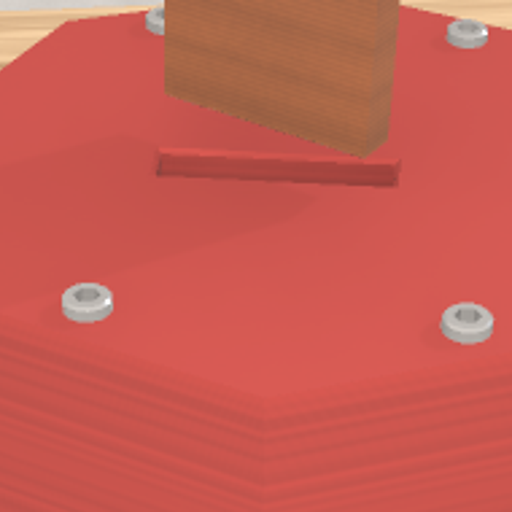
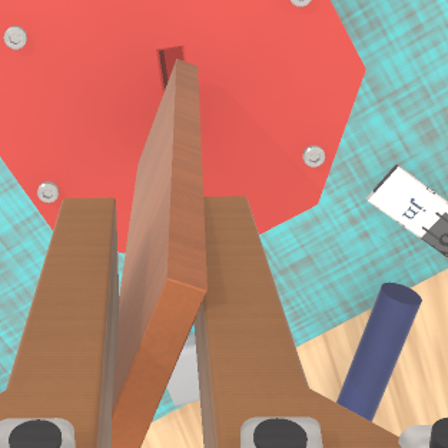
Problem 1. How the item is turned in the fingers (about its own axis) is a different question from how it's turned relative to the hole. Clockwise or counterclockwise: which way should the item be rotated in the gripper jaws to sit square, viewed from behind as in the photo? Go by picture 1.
Counterclockwise
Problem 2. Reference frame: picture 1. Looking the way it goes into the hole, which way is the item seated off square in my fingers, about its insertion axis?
Clockwise
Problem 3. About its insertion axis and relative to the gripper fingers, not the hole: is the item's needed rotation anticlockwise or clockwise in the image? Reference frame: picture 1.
anticlockwise
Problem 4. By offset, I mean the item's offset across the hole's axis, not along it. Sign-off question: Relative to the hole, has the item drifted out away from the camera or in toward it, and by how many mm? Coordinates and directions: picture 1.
Out away from the camera, 2.6 mm
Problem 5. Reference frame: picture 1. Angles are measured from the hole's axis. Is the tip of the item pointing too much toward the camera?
Yes
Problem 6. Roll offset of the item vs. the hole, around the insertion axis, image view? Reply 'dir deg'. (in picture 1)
cw 28
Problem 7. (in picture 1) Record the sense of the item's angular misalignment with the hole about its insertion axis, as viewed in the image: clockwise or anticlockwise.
clockwise
